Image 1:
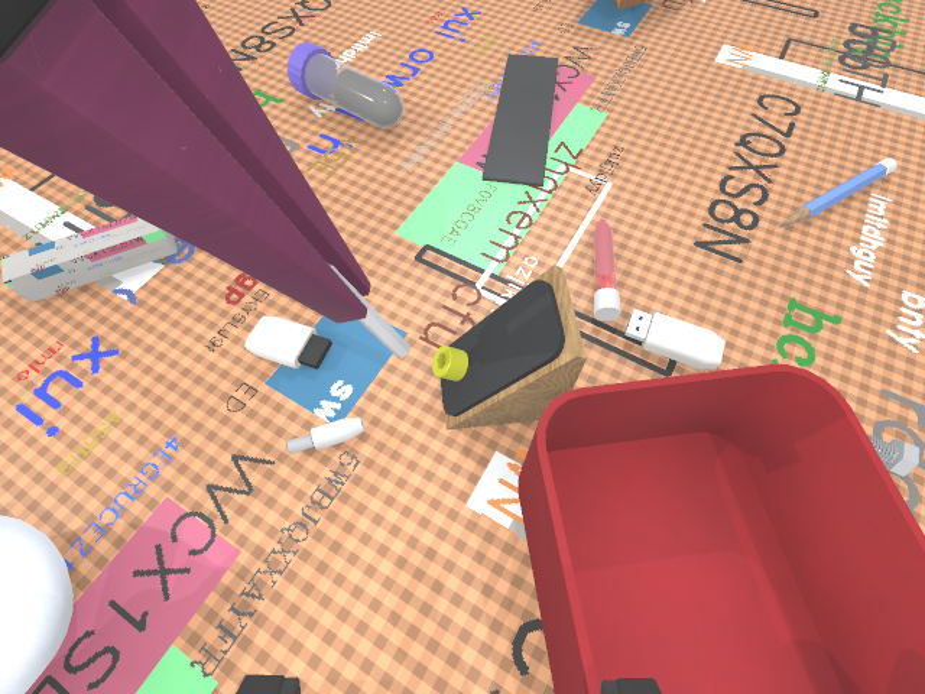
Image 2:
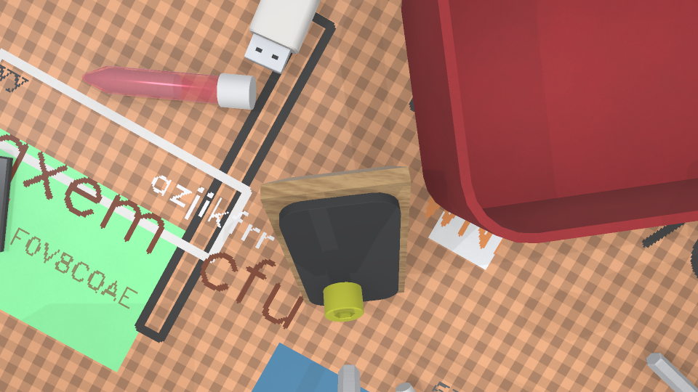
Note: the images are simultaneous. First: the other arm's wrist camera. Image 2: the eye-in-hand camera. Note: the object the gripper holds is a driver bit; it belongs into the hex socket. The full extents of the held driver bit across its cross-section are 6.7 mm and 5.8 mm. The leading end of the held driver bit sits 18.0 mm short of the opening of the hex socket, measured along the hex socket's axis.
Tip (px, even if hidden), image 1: (403,350)
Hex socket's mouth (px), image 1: (440,361)
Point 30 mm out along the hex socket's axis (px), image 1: (375,344)
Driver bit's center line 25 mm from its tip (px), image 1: (370,318)
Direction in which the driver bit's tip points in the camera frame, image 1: [0.35, 0.46, 0.82]
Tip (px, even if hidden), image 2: (349,370)
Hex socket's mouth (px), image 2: (344,315)
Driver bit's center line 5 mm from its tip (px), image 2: (349,383)
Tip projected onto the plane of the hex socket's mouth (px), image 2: (344,315)
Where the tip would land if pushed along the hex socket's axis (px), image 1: (441,360)
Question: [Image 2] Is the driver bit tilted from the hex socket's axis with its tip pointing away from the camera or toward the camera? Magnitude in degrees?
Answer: Away, 32 deg
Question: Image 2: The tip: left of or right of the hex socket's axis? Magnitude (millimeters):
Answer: 0 mm
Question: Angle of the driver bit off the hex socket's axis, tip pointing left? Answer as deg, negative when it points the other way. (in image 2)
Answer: -4
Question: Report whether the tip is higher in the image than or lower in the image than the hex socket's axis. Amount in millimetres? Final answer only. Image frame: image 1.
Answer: 0 mm
